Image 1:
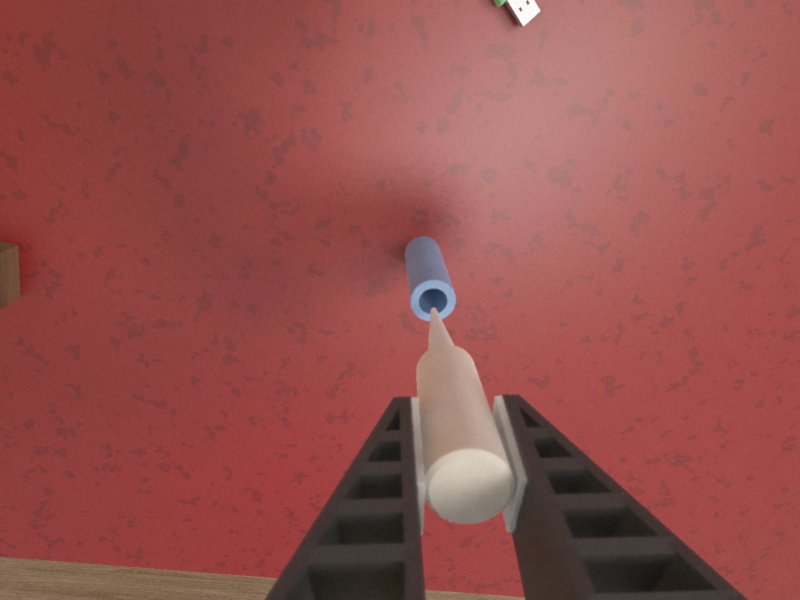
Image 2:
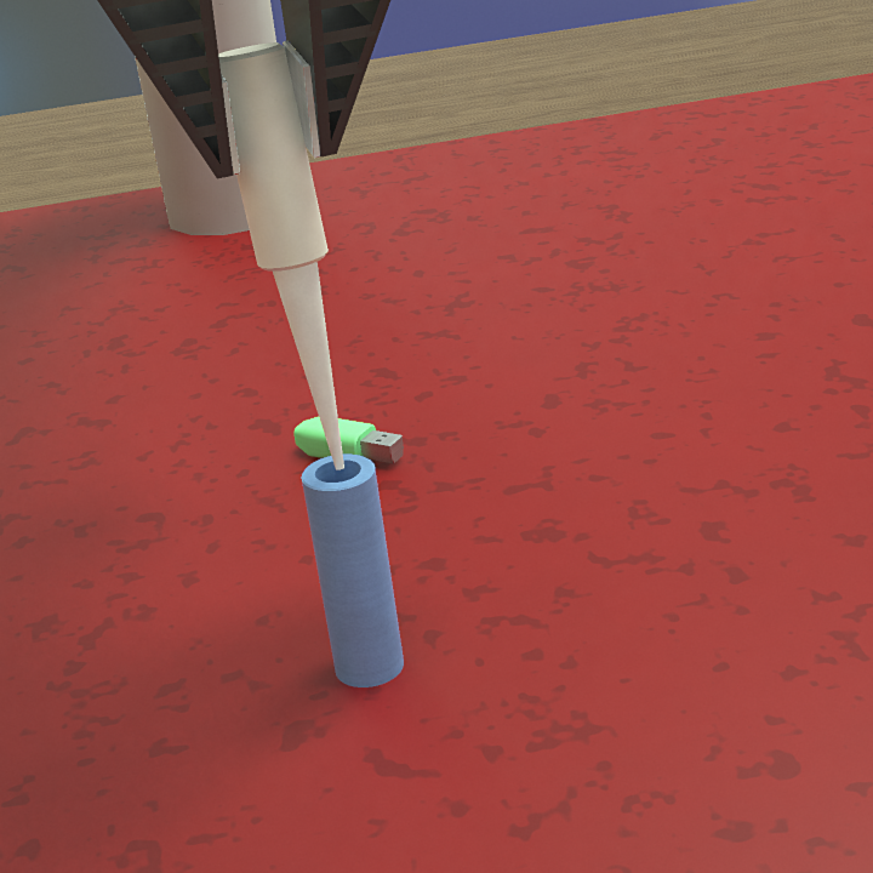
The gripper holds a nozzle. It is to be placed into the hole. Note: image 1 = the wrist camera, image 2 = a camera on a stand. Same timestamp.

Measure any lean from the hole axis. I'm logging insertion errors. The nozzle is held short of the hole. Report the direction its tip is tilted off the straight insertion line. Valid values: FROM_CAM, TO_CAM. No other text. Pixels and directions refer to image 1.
FROM_CAM
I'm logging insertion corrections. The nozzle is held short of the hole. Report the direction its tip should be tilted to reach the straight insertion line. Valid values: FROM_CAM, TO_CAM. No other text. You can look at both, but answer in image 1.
TO_CAM
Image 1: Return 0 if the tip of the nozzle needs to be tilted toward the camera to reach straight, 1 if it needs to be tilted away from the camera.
0
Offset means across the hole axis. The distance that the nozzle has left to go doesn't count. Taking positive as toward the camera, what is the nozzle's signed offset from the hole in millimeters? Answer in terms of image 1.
-2.8 mm
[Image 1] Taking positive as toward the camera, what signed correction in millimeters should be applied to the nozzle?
+2.8 mm
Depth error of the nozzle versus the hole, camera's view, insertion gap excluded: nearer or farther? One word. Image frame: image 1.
farther
